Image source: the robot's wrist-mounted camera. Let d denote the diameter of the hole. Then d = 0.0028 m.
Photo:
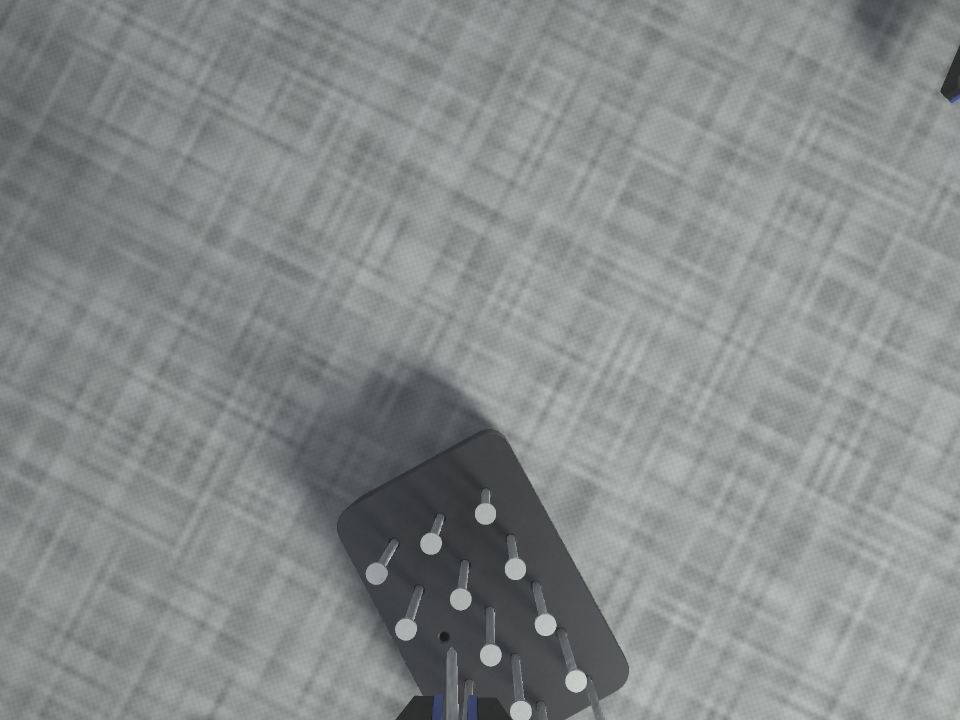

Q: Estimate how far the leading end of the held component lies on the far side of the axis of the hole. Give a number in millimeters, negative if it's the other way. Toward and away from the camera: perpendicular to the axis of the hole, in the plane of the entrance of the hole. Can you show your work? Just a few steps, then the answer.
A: Tip at (451, 647), hole at (443, 637)
Gap along the axis ≈ 31.6 mm
Pushed straight in, it lands at (457, 601)
Its miss has a component of 37.8 px to the near side
Scale that way ≈ 3.39 px/mm
Offset = 37.8 / 3.39 = 11.2 mm
So: -11.2
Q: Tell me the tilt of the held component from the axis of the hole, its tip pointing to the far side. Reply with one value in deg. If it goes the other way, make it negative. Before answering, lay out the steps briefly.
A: If it were straight, the held component would be seen about 23° from end-on
It's seen about 26° from end-on
Its rear end leans 26 - 23 = 3° to the far side, so its tip points to the near side
So: -3
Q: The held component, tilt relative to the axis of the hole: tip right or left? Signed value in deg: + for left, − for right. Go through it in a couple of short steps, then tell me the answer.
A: Tip at (451, 647)
20 mm back along its center line: (452, 692)
If it were straight, that would be at (446, 687)
The difference has a component of 6.5 px right
At about 4.66 px/mm, that's 6.5 / 4.66 = 1.4 mm
Its rear end leans asin(1.4 / 20) = 4° that way, so its tip points left
So: 4
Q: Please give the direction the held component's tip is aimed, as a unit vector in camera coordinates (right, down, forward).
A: [-0.05, -0.01, 1.00]
